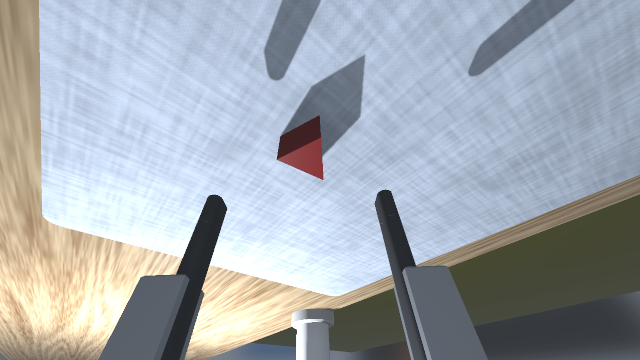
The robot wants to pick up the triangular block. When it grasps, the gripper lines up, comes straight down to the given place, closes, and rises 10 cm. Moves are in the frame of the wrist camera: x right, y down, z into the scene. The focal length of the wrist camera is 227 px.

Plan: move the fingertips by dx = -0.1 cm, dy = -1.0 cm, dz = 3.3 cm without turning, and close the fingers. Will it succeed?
No.

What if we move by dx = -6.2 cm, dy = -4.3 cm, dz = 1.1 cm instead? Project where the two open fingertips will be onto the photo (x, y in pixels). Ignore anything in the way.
[139, 136] and [279, 132]

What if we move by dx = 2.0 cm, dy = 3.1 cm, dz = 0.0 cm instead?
[258, 252] and [408, 248]

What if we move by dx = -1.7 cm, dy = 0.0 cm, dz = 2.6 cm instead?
[216, 199] and [343, 195]

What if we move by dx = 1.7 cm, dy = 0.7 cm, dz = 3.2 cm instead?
[265, 207] and [387, 203]

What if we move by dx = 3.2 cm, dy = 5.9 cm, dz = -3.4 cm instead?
[264, 335] and [461, 328]

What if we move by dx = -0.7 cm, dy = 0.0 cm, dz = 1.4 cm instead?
[224, 200] and [360, 196]

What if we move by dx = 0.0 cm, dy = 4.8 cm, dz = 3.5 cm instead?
[244, 260] and [364, 256]

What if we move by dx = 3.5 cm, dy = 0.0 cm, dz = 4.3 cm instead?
[290, 197] and [405, 194]
